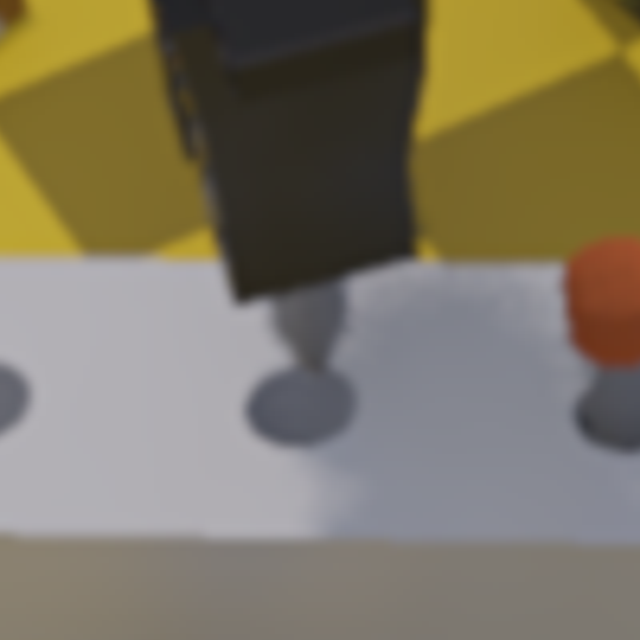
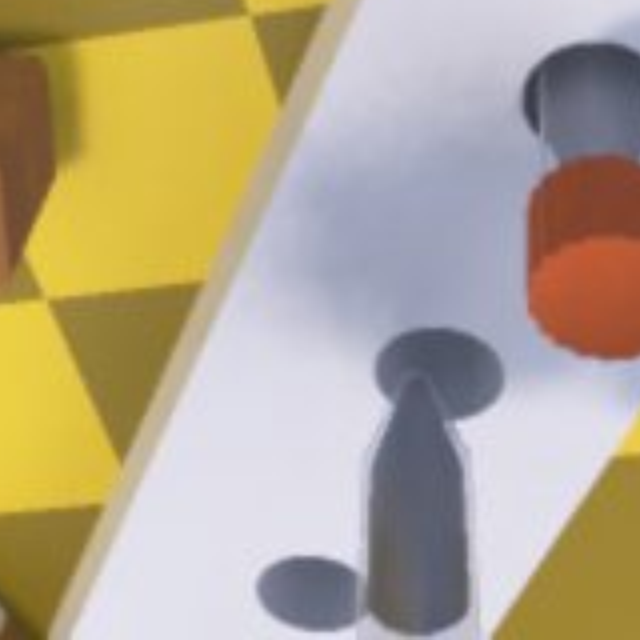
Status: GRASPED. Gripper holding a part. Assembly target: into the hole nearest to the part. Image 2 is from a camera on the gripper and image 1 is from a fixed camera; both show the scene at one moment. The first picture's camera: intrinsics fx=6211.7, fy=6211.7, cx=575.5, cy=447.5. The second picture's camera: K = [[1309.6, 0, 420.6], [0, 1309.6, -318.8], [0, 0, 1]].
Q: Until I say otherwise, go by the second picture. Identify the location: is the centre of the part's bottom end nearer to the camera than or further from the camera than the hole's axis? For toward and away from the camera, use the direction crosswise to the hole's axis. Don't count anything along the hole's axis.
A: nearer
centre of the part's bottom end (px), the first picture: (317, 370)
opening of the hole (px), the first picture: (301, 406)
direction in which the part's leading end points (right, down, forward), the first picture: [0.05, 0.62, 0.78]
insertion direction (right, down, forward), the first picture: [0.08, 0.68, 0.73]
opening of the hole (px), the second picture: (439, 375)
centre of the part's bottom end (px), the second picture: (415, 377)
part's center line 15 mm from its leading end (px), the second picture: (417, 535)
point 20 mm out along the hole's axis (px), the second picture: (426, 588)
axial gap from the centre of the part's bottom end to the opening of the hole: 0.0025 m
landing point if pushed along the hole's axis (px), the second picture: (417, 354)
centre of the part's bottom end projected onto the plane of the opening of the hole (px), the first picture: (319, 386)
